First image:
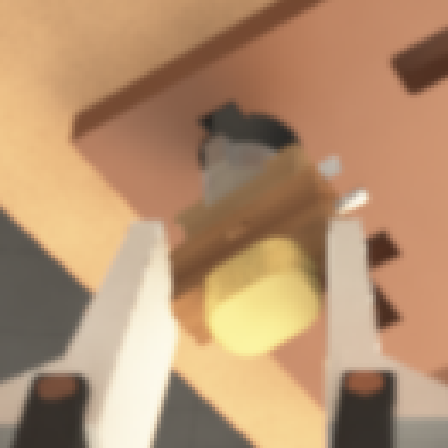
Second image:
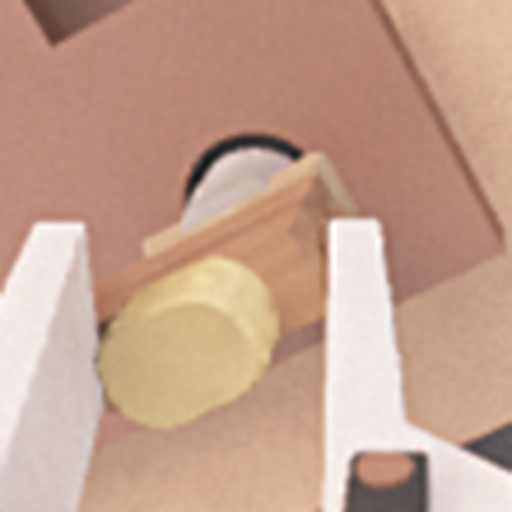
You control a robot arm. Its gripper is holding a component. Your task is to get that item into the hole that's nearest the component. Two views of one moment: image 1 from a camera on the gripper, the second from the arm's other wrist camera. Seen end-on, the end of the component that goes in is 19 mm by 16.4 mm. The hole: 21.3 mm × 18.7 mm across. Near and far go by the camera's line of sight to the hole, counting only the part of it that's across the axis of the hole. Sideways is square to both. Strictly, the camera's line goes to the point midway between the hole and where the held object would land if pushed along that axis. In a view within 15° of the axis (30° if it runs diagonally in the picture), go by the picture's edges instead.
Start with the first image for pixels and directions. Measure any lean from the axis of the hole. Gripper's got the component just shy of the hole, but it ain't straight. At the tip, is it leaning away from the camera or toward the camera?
Away
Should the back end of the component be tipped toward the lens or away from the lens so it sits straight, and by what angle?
Away from the lens, 7°
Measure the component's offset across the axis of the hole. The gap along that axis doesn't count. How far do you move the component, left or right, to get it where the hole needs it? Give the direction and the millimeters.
1 mm right
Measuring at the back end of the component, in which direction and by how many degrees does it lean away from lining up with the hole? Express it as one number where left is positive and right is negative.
-2°
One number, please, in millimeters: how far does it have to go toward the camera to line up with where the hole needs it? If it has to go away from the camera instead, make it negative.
+1 mm
